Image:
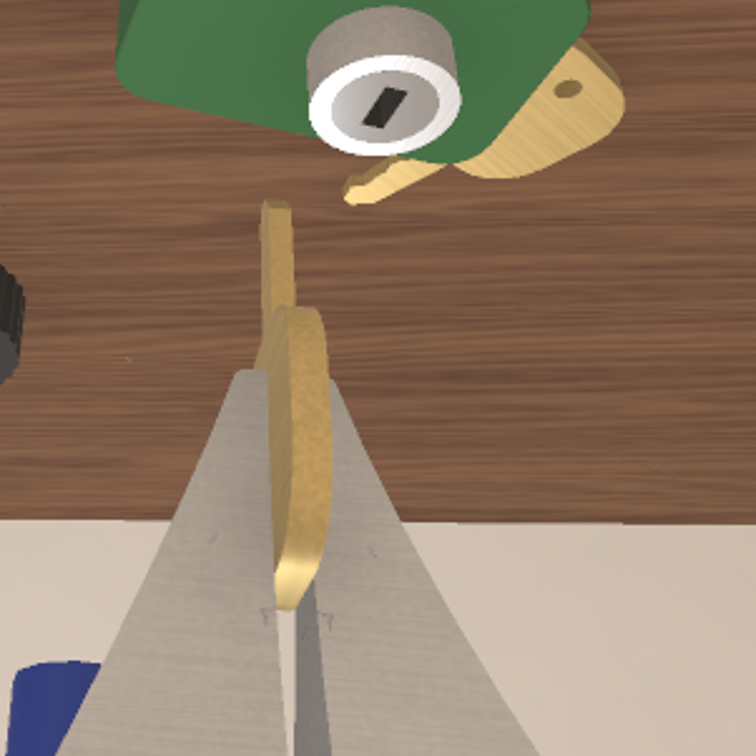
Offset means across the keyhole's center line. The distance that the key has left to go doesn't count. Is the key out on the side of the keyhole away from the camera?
Yes
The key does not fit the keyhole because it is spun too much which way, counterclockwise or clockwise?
counterclockwise
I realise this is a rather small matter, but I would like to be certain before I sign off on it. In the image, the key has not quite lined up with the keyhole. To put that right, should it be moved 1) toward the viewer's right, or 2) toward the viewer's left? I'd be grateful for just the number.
1
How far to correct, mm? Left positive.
-13.3 mm
